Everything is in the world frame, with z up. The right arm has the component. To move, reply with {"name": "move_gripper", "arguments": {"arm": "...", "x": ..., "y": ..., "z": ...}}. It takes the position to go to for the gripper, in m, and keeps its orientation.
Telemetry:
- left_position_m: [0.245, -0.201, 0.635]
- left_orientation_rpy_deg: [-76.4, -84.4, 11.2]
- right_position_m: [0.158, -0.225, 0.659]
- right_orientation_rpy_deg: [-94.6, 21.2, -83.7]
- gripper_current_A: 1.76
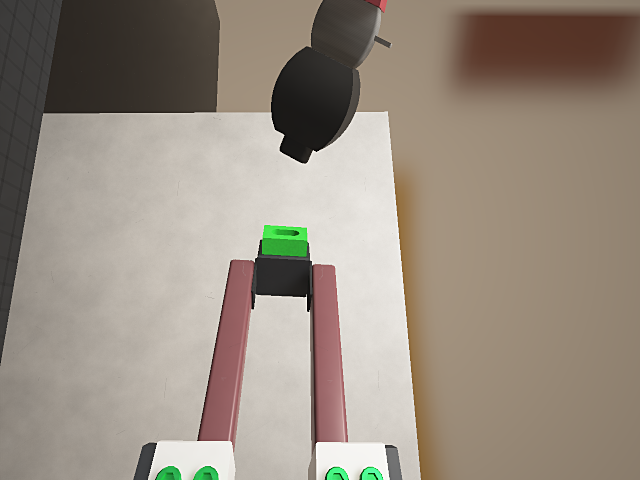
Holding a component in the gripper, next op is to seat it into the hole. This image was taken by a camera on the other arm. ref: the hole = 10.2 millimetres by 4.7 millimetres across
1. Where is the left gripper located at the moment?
[0.245, -0.201, 0.635]
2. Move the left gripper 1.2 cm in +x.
{"name": "move_gripper", "arguments": {"arm": "left", "x": 0.257, "y": -0.201, "z": 0.635}}
